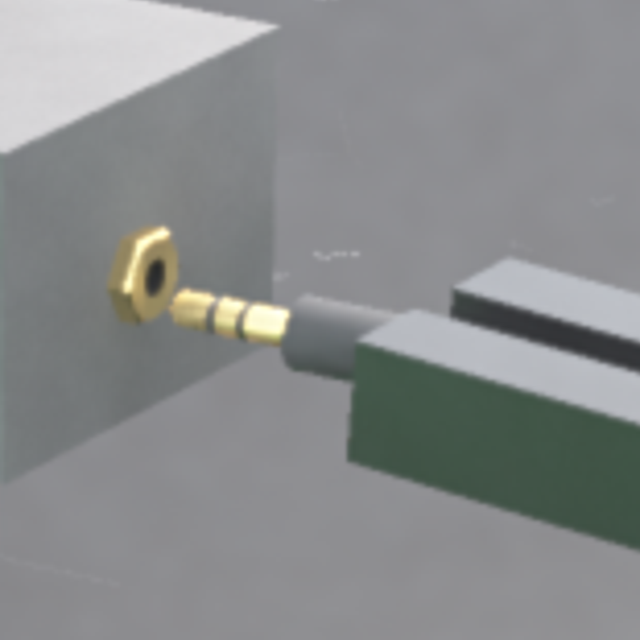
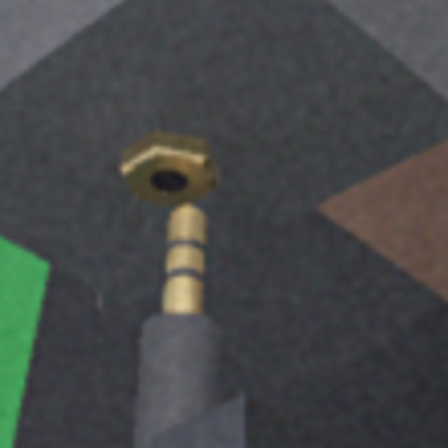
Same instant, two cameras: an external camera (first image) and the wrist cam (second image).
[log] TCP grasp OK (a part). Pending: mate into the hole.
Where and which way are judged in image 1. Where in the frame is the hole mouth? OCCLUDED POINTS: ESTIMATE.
[154, 277]
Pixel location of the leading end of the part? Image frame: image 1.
[178, 307]
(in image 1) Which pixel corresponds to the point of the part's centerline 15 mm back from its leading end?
[309, 334]
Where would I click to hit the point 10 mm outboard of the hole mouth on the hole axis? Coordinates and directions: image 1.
[241, 297]
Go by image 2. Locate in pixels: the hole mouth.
[169, 180]
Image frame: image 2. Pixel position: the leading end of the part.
[188, 213]
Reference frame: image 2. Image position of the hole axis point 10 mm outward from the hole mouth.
[164, 263]
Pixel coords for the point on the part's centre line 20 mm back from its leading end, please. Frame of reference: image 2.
[178, 388]
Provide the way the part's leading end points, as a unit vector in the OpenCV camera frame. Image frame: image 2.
[0.05, -0.91, 0.42]
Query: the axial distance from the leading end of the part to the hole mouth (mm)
2.7 mm
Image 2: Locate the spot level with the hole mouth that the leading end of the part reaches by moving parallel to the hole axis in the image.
[189, 192]
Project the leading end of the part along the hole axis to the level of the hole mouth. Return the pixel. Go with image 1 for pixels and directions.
[155, 302]
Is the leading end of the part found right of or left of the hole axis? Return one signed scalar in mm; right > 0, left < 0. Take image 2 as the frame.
+2.0
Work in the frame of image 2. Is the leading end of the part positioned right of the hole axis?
Yes
